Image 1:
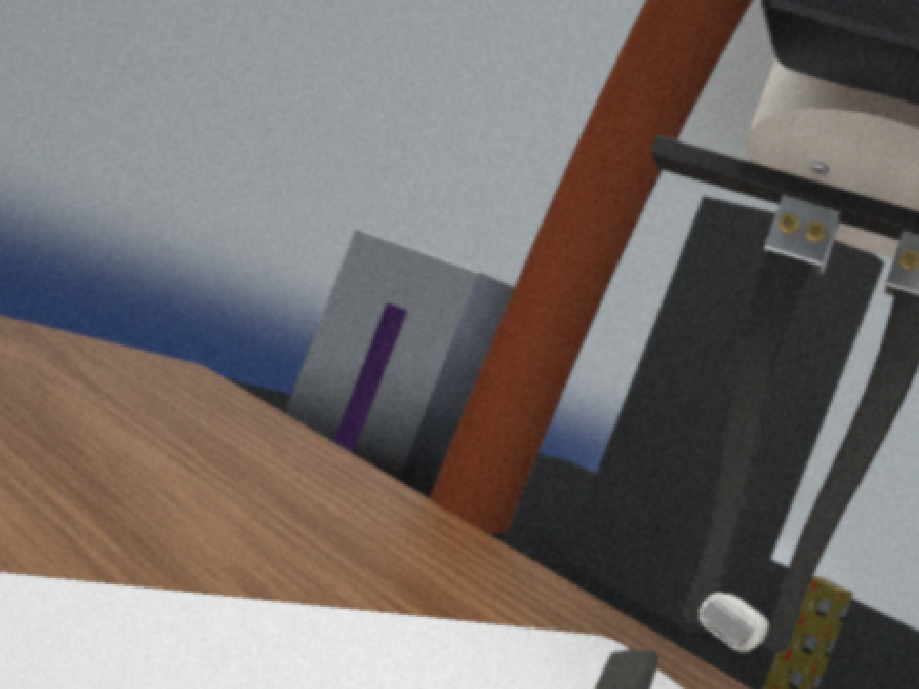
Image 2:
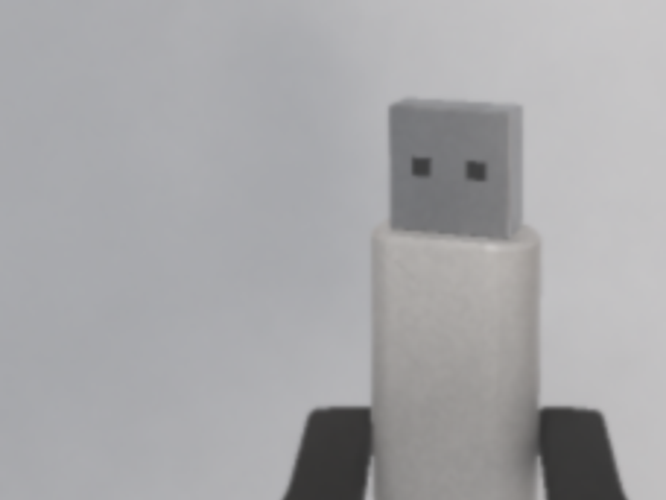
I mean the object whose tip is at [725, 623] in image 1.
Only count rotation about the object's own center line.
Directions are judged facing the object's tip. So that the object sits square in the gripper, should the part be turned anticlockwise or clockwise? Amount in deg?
anticlockwise, 18 degrees

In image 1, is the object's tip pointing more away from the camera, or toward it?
toward
